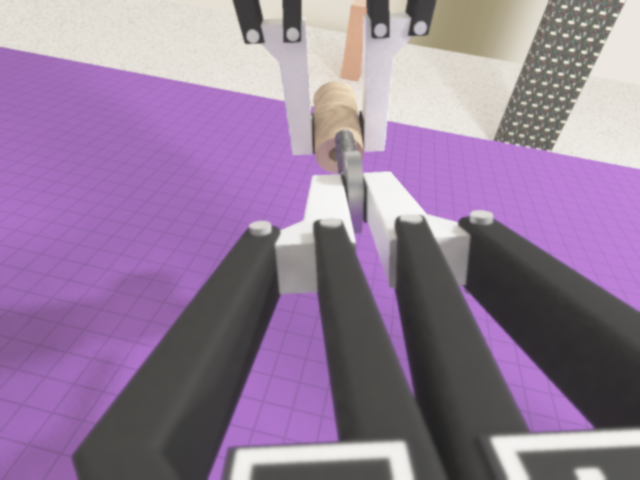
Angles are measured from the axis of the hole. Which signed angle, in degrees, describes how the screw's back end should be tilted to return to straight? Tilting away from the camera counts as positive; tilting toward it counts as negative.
+16°
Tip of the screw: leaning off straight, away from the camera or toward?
Away
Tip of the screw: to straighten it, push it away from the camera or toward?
Toward
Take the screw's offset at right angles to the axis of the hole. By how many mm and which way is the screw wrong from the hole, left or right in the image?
2.6 mm right
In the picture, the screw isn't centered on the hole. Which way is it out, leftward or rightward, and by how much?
Rightward, 2.6 mm
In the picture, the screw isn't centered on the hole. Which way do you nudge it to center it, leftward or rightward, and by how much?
Leftward, 2.6 mm
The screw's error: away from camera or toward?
Toward the camera.
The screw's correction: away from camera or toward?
Away from the camera.
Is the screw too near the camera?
Yes
